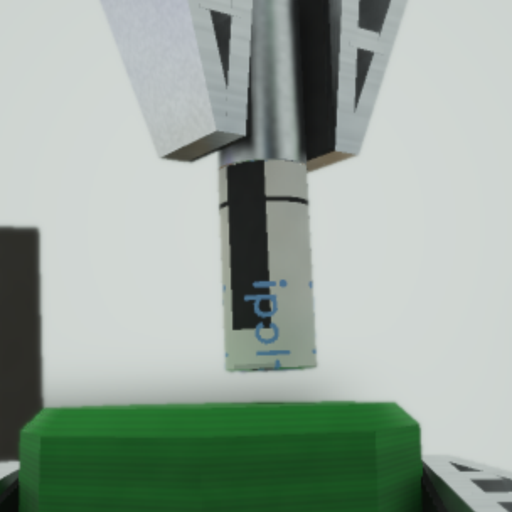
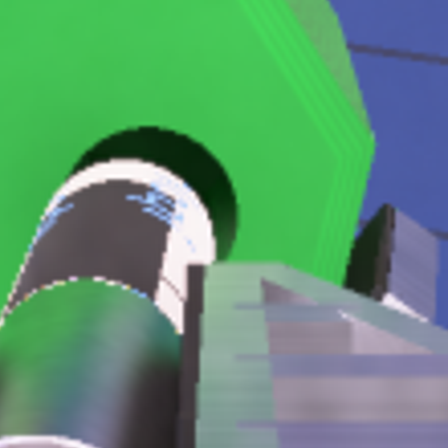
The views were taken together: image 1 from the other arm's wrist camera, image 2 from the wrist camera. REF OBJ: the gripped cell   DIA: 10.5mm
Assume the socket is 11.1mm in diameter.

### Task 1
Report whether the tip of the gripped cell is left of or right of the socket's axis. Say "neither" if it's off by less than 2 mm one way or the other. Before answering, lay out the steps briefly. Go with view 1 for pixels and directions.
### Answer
Leading end at (271,371), socket at (276,403)
Gap along the axis ≈ 3.6 mm
Pushed straight in, it lands at (271,403)
Its miss has a component of 4.6 px left
Scale that way ≈ 8.79 px/mm
Offset = 4.6 / 8.79 = 0.5 mm
So: neither

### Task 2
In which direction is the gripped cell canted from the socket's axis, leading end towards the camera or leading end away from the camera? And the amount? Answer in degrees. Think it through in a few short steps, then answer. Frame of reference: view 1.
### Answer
Leading end at (271,371)
30 mm back along its center line: (259,115)
If it were straight, that would be at (266,117)
The difference has a component of 2.3 px towards the camera
At about 2.52 px/mm, that's 2.3 / 2.52 = 0.9 mm
Its rear end leans asin(0.9 / 30) = 2° that way, so its leading end points away from the camera
So: 2 deg away

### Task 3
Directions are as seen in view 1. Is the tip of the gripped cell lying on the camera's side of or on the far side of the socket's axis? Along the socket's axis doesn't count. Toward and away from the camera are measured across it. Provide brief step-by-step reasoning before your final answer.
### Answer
View 1: leading end at (271,371), socket at (276,403)
View 2: leading end at (126,245), socket at (148,215)
Let g be the gap along the axis, d the offset away from view 1's camera, and s the offset to the right in view 1
s ≈ -0.5 mm
In view 1 it looks 3.6 mm out along the axis: 1.0 g + 0.01 d = 3.6
In view 2 it looks 1.9 mm out along the axis: 0.26 g - 0.85 d + 0.45 s = 1.9
Solving: g = 3.6 mm, d = -1.4 mm
So: camera's side

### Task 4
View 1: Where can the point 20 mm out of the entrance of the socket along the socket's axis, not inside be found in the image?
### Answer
(272,231)

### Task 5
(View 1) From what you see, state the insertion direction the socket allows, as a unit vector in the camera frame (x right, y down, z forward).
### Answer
[0.02, 0.98, -0.18]

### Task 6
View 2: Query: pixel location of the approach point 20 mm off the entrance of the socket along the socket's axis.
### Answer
(135,318)

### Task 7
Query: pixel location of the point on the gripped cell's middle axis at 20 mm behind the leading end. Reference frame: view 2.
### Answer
(94,359)

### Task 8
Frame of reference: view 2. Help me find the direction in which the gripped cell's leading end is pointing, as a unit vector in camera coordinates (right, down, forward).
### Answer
[0.06, -0.05, 1.00]

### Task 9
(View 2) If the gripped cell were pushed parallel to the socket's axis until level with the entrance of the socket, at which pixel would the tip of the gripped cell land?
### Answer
(129,228)

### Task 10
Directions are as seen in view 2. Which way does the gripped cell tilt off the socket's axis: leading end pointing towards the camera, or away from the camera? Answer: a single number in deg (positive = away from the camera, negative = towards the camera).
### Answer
-1

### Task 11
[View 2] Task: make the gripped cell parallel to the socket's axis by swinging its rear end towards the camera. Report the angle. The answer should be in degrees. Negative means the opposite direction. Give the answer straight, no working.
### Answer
1
